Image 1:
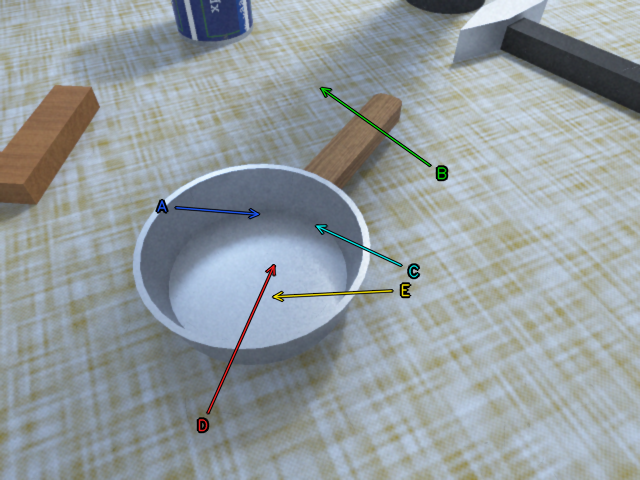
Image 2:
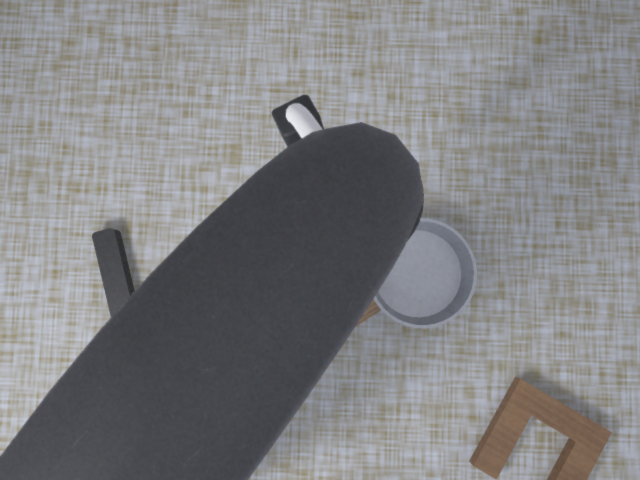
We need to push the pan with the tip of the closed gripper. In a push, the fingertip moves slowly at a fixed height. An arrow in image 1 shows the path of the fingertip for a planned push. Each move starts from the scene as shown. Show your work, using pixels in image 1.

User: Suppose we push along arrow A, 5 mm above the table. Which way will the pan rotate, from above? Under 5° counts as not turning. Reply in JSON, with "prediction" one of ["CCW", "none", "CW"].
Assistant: Center of mass: (267, 254)
Path: (176, 207) to (258, 214)
Looking along the push, its line passes 35 mm left of the center of mass.
Pushing on the left turns it clockwise.
Answer: {"prediction": "CW"}

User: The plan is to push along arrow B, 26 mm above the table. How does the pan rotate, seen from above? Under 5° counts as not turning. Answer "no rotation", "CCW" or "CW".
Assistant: Center of mass: (267, 254)
Path: (429, 165) to (321, 88)
Looking along the push, its line passes 114 mm right of the center of mass.
Pushing on the right turns it counterclockwise.
Answer: CCW
